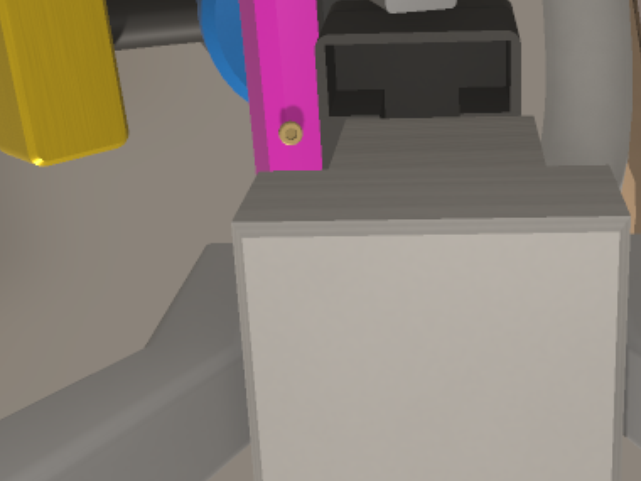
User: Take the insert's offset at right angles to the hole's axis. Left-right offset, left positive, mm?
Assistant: -3.2 mm

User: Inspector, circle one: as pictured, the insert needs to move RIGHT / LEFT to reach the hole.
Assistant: Left

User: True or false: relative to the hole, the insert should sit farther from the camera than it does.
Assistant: False

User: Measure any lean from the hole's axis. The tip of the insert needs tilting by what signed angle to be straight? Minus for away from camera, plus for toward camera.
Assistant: +3°
